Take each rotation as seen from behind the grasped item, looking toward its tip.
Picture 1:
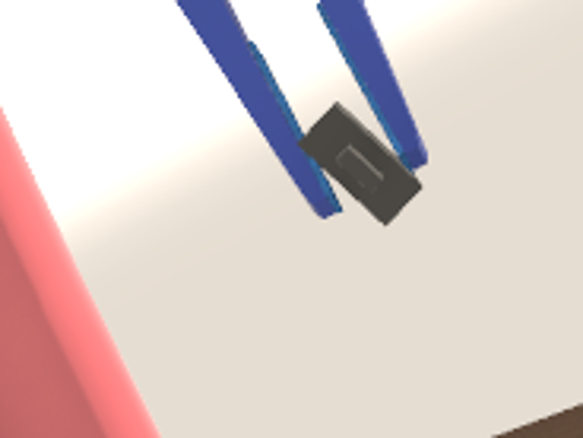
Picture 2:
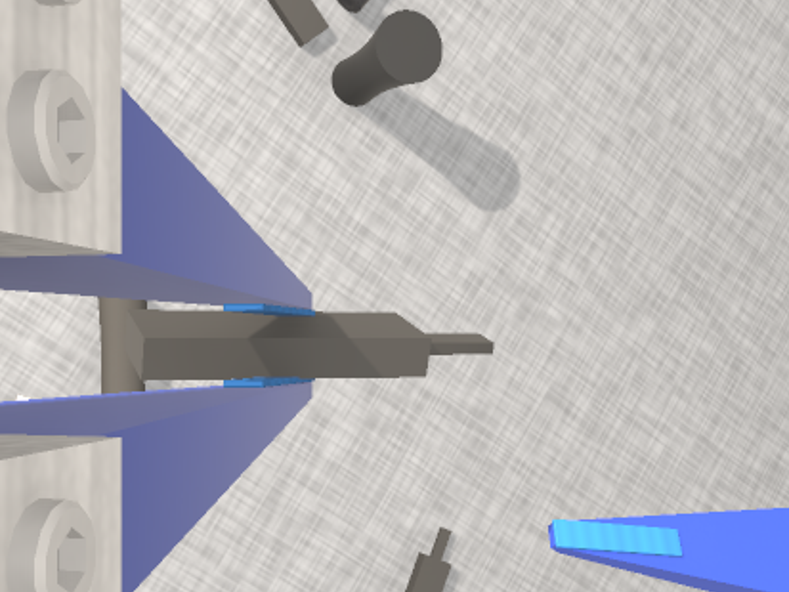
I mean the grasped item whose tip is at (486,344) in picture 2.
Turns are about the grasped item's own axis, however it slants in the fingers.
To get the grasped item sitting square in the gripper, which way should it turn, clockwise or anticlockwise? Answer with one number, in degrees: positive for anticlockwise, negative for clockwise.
18

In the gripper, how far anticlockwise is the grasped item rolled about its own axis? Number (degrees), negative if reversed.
-18
